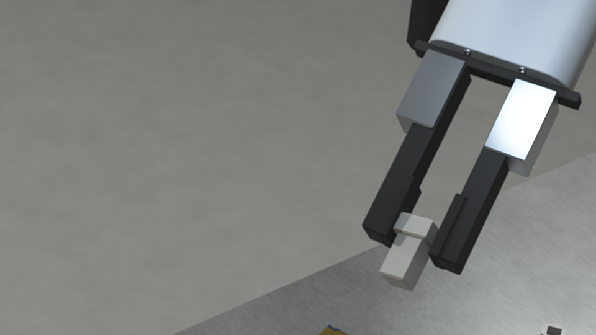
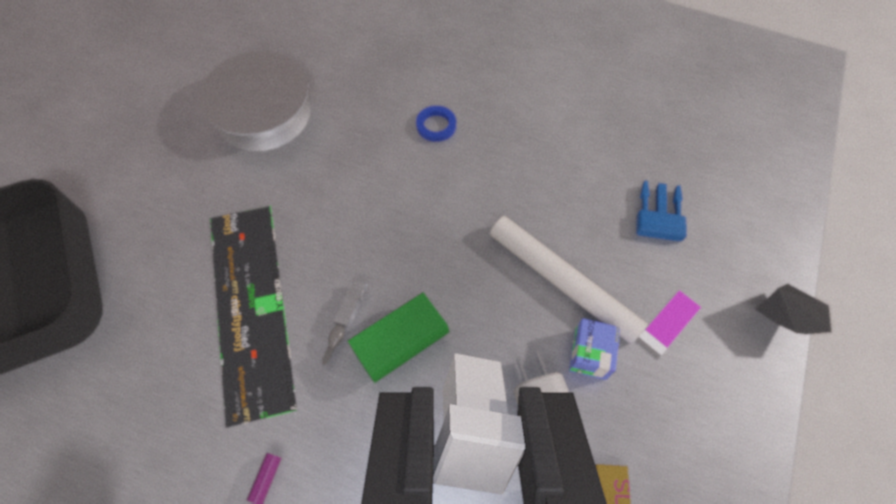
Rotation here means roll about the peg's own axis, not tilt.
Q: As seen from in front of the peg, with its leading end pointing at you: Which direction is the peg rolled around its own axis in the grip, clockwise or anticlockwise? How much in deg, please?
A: 14.9 deg anticlockwise
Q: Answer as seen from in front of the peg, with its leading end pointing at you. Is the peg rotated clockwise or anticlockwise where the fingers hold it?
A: anticlockwise
